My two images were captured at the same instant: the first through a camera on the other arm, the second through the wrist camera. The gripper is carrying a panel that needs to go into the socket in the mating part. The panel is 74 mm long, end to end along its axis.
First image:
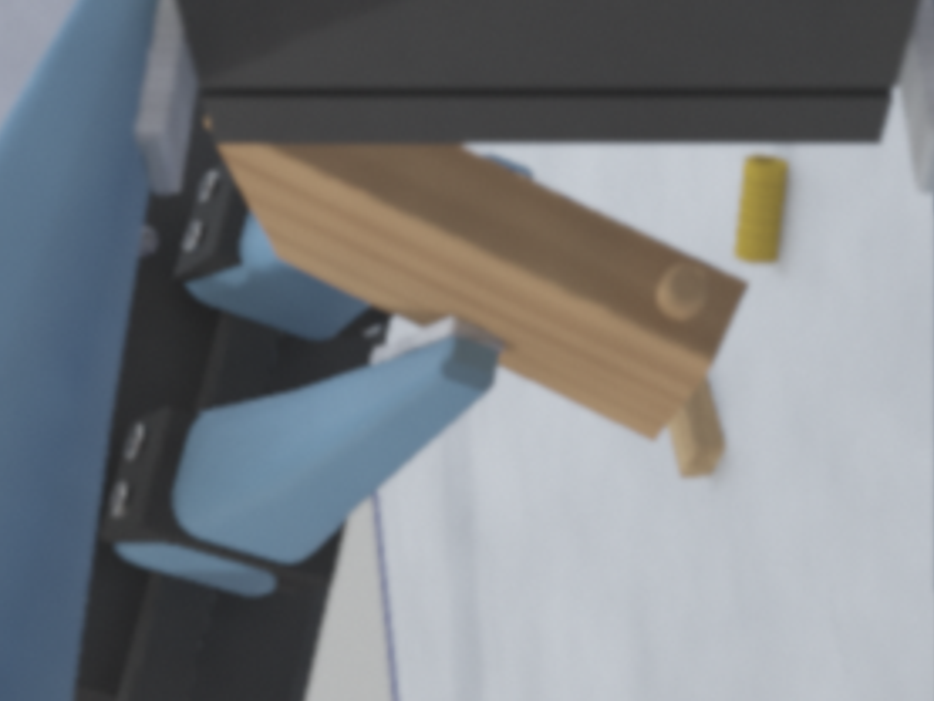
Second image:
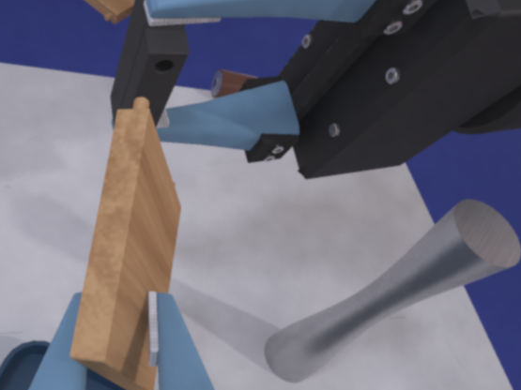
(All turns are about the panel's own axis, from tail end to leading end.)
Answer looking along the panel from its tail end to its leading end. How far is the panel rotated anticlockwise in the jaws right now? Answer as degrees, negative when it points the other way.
15

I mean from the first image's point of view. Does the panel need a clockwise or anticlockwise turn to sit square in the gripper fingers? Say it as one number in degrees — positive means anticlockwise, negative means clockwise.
15
